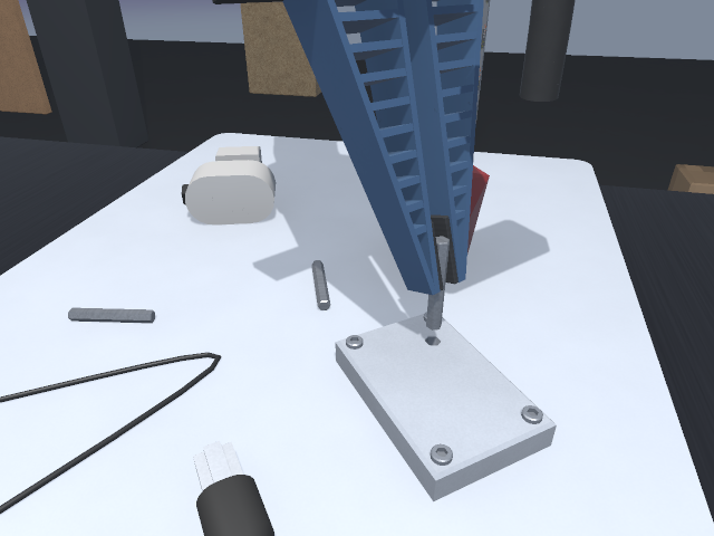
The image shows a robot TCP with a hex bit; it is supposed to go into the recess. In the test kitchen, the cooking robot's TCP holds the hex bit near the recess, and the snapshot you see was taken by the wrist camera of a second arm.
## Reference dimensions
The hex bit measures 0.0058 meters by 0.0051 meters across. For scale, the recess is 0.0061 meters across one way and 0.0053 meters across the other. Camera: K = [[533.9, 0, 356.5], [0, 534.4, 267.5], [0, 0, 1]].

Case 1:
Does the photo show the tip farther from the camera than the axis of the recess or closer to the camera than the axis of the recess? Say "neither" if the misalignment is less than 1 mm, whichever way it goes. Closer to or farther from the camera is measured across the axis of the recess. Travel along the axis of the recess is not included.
Closer
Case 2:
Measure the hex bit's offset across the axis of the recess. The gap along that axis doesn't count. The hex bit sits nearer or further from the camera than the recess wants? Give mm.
Nearer, 2 mm.
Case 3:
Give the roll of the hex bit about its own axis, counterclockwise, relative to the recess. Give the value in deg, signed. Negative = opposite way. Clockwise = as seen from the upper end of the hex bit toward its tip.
12
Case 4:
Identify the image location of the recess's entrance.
(432, 340)
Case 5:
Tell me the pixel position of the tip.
(433, 326)
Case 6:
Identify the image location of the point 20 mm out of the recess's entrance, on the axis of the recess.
(436, 297)
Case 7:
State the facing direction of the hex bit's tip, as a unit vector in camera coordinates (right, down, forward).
[0.00, 0.85, 0.52]
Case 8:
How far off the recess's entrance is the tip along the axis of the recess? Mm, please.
9 mm
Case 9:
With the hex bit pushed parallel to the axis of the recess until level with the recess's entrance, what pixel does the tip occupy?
(432, 344)
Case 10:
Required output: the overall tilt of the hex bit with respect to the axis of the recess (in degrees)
0°
